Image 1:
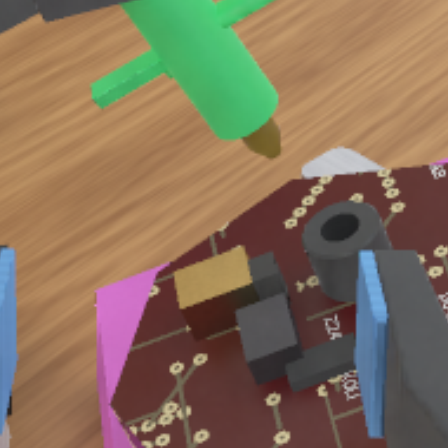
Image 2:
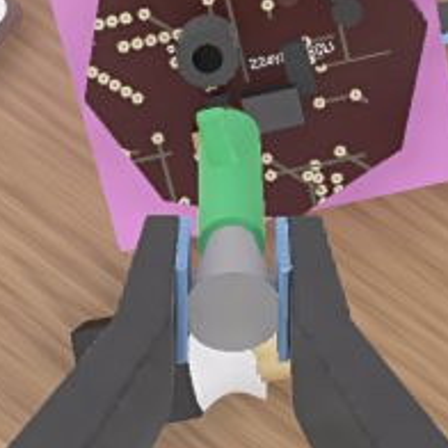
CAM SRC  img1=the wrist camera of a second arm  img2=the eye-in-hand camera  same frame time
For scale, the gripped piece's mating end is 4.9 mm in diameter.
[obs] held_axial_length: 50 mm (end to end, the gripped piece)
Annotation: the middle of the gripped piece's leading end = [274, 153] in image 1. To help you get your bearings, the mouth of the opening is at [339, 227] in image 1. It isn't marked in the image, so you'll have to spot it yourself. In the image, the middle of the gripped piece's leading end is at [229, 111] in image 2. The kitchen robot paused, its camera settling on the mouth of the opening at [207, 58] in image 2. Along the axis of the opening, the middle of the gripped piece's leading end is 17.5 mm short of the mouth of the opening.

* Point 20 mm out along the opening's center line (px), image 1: [293, 114]
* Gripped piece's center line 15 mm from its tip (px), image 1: [215, 71]
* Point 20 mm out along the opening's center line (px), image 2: [204, 98]
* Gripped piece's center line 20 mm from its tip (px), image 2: [230, 181]
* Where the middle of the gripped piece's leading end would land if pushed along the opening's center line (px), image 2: [229, 75]
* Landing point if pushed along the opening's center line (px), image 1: [316, 251]

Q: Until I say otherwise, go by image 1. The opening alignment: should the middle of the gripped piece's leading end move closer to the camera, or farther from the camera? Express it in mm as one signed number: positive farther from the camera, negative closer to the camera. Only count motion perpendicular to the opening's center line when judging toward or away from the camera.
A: 2.8

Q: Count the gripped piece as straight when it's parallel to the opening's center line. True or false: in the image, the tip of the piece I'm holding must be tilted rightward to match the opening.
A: False

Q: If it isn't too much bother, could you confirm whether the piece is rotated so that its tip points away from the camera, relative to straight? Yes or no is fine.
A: No

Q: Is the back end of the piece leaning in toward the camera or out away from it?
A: away

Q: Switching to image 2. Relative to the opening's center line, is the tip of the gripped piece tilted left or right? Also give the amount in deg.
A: 1.4° left

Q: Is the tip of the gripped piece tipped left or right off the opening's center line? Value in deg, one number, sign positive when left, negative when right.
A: 1.4
